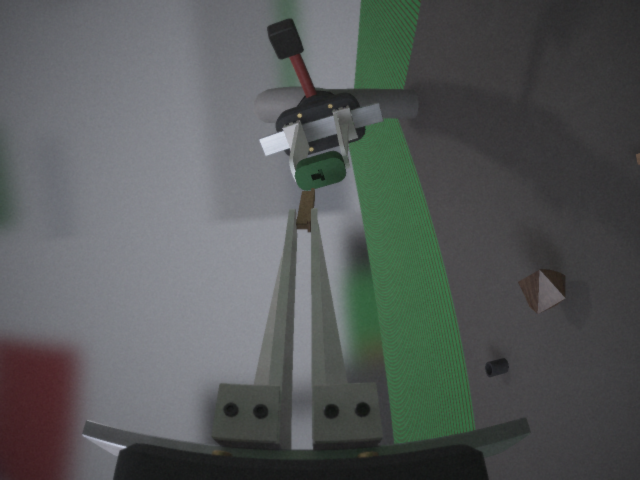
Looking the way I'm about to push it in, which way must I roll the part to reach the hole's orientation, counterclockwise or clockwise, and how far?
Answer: Counterclockwise, 17°.

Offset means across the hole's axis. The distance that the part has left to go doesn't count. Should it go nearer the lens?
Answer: Yes

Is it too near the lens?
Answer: No

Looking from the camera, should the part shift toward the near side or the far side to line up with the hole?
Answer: Near side

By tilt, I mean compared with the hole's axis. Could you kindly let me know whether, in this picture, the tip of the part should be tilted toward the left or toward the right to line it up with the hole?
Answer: The tip should be tilted toward the left.

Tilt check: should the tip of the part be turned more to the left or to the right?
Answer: left

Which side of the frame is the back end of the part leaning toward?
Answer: Left

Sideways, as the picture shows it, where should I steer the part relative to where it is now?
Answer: Further right

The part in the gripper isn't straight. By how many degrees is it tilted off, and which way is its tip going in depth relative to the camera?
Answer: 4°, tip toward the camera

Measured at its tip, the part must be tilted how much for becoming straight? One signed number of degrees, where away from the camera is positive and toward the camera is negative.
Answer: +4°
